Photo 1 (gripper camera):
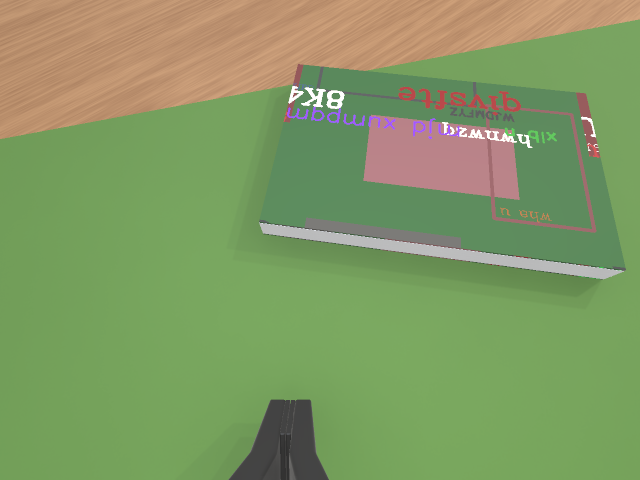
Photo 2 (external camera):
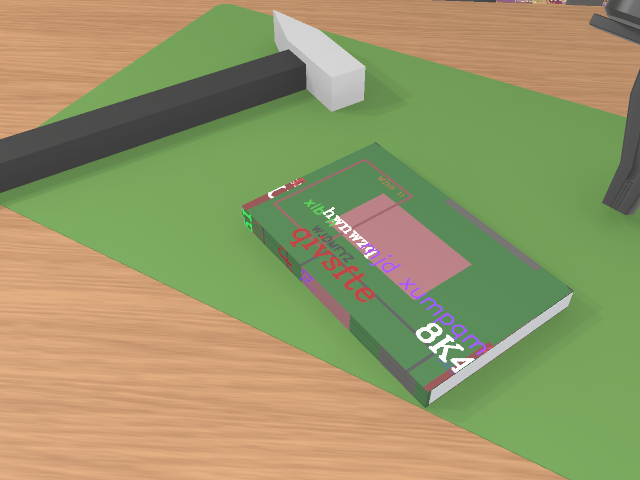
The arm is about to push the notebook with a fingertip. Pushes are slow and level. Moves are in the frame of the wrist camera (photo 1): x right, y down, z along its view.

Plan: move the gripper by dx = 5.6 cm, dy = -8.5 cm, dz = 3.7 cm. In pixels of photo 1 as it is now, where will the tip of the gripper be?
[425, 182]

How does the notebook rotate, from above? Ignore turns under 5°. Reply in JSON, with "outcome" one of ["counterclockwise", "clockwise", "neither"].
{"outcome": "neither"}
